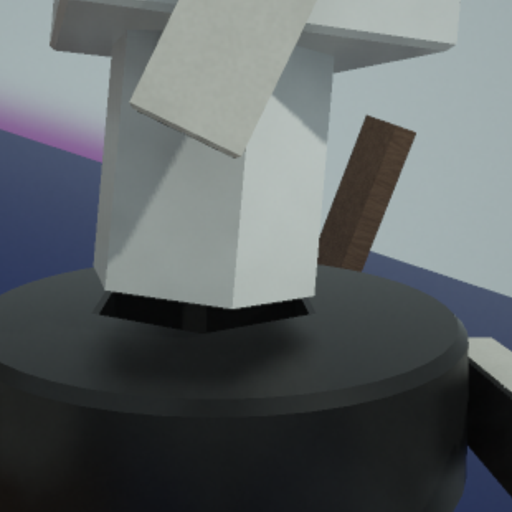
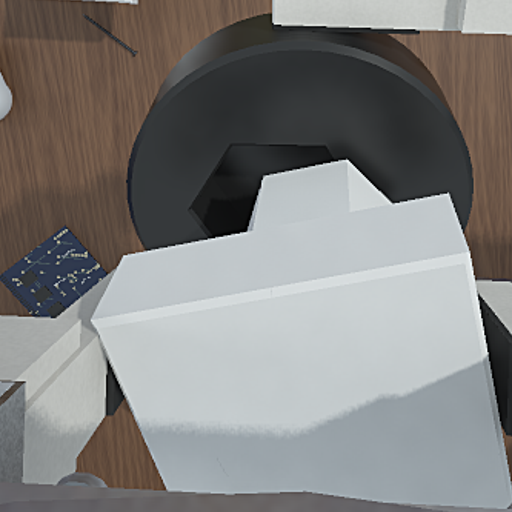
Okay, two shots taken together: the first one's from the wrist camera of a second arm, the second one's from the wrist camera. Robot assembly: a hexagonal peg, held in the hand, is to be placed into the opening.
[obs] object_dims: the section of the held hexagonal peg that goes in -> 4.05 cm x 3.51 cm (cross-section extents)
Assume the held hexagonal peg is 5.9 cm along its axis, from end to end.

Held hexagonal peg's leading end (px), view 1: [199, 280]
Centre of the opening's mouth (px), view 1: [204, 296]
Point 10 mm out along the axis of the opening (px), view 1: [204, 245]
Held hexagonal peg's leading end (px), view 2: [321, 230]
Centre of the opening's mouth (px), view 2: [277, 212]
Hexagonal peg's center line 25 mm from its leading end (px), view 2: [320, 296]
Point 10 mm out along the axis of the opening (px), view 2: [276, 237]
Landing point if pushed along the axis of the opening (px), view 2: [321, 215]
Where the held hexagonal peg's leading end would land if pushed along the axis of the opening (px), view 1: [199, 312]
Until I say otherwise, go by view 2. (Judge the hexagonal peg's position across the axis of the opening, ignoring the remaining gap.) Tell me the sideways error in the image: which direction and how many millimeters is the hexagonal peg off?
Right, 11.1 mm
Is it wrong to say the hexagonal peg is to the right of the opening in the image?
No
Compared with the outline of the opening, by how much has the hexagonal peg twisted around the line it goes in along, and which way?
Anticlockwise, 15°.
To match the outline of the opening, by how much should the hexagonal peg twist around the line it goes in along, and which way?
Clockwise, 15°.
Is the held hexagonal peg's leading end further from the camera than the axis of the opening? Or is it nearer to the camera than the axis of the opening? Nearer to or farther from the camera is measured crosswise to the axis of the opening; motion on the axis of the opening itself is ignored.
Further
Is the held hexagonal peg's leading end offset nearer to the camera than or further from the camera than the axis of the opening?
Further
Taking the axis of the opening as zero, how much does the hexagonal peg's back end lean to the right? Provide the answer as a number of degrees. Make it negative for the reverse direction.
-2
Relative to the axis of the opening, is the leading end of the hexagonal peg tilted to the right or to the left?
Right
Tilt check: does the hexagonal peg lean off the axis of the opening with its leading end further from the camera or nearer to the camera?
Further
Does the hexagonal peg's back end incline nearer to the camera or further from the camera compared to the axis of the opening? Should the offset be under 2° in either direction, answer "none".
Nearer
